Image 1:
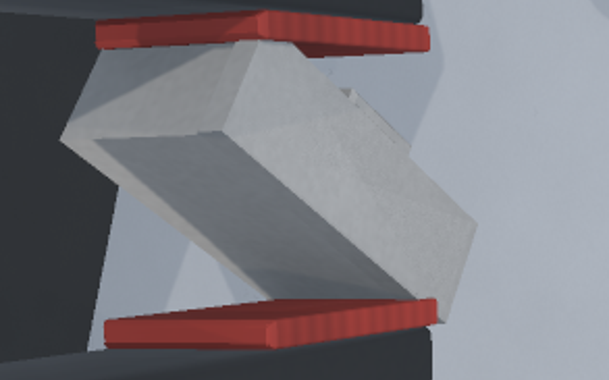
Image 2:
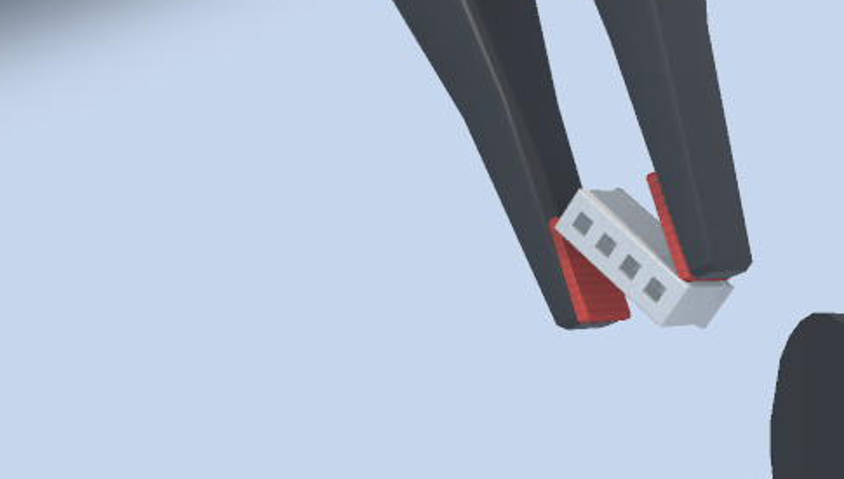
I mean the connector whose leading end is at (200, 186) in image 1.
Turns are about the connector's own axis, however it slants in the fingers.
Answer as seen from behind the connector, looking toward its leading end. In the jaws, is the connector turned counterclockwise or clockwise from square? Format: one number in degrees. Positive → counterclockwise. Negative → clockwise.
-32

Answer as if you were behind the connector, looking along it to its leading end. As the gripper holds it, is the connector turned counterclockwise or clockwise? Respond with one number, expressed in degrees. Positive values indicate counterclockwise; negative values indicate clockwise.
-32
